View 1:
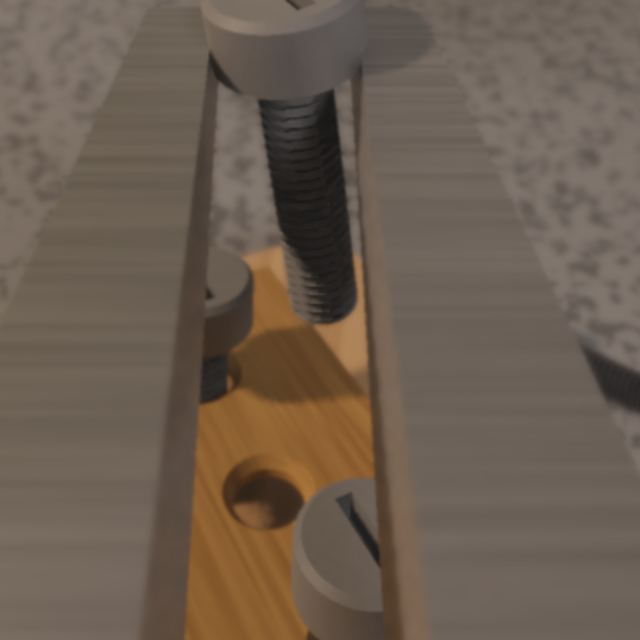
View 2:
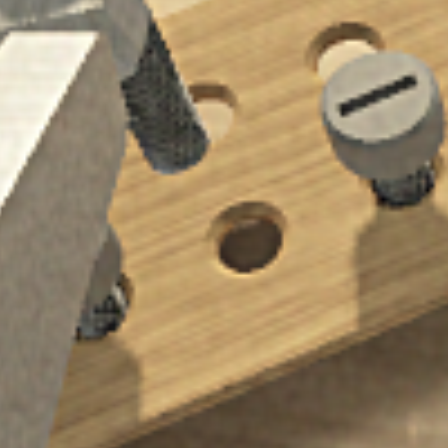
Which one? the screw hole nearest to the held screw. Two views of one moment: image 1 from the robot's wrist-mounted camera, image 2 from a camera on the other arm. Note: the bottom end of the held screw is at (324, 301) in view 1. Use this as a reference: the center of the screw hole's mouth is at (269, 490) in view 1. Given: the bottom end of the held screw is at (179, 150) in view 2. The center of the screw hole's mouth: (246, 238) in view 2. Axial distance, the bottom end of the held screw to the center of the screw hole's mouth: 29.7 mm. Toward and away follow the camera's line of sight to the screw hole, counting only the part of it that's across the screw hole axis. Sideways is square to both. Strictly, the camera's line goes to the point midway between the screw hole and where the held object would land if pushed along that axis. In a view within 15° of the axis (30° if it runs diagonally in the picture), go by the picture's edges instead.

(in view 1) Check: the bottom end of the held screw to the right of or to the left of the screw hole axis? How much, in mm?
5.9 mm right
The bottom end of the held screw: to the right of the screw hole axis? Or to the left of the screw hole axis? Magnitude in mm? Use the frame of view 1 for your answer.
5.9 mm right
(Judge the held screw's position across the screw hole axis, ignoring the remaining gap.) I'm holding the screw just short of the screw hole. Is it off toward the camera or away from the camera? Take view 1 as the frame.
It's off away from the camera.
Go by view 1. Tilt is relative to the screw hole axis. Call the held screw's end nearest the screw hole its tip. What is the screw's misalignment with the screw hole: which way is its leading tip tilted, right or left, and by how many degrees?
Right, 8 degrees
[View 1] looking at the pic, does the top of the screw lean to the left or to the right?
left
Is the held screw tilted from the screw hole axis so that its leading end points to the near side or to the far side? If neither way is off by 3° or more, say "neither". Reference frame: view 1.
far side
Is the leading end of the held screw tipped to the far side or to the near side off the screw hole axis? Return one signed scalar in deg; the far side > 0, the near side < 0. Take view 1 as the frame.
6
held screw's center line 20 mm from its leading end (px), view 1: (305, 160)
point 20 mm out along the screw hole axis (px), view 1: (270, 369)
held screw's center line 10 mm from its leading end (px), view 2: (148, 89)
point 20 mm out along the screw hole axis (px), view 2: (205, 154)
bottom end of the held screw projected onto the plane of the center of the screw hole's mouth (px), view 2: (244, 277)
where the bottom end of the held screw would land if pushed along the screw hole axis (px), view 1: (316, 488)
